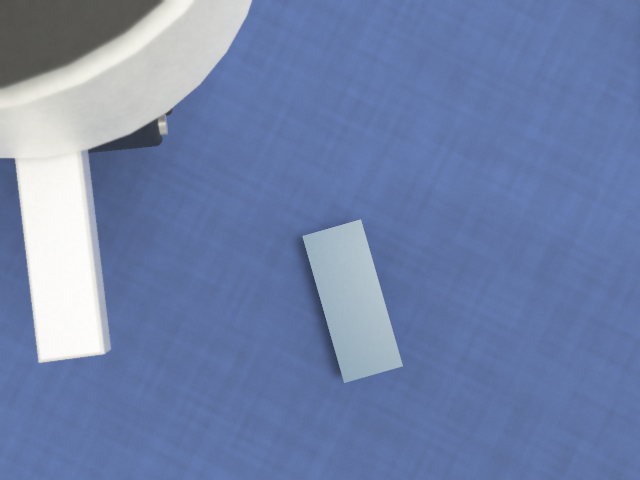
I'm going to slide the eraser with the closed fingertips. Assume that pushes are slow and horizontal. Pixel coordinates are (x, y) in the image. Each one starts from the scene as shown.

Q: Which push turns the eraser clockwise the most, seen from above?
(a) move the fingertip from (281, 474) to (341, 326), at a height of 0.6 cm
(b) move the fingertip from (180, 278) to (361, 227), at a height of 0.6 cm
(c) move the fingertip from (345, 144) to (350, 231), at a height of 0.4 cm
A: (b)

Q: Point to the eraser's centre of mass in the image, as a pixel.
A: (351, 299)
